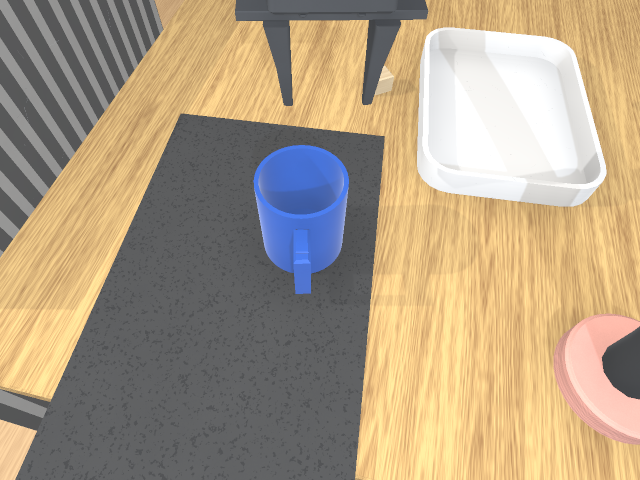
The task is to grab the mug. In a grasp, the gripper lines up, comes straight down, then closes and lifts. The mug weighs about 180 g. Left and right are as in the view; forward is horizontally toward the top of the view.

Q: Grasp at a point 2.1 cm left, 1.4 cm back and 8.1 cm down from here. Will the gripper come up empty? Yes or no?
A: Yes
